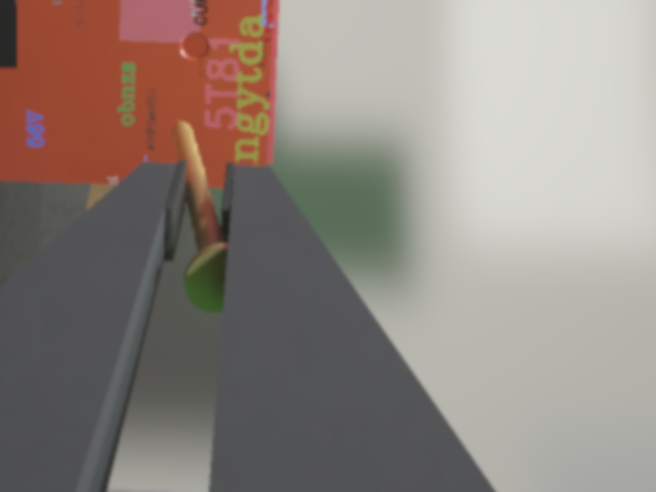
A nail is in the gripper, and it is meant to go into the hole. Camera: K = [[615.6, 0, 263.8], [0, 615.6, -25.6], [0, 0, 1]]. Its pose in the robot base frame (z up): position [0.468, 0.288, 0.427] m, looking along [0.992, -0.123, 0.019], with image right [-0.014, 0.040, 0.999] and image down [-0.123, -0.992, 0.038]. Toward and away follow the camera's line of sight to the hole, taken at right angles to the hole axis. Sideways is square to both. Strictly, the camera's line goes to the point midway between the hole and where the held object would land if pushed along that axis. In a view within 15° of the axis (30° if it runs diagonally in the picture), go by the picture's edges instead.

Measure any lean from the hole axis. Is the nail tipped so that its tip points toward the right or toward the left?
Its tip points toward the left.
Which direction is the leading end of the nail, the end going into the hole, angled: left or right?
left
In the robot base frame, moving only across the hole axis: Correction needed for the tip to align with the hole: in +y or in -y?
+y
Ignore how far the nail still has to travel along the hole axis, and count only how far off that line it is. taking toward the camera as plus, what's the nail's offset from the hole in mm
-11.2 mm
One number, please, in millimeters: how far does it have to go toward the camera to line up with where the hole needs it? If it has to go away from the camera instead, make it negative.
+11.2 mm
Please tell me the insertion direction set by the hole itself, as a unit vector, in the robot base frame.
[1.00, 0.00, 0.00]
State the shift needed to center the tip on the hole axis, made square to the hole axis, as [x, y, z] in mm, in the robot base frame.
[0.0, 11.5, 1.1]
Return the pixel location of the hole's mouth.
[194, 46]
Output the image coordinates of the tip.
[178, 121]
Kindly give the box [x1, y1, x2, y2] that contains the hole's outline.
[181, 33, 207, 59]
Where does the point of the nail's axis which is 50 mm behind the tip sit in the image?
[213, 256]
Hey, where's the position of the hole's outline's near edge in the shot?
[198, 34]
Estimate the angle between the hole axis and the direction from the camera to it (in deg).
15°
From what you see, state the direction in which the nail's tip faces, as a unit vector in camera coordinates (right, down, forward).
[-0.23, -0.13, 0.96]
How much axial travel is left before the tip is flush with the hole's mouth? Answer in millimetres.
Hard to tell from nearly end-on: roughly 6 to 22 mm. A side view would settle it.
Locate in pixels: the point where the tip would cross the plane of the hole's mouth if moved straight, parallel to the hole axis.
[188, 92]
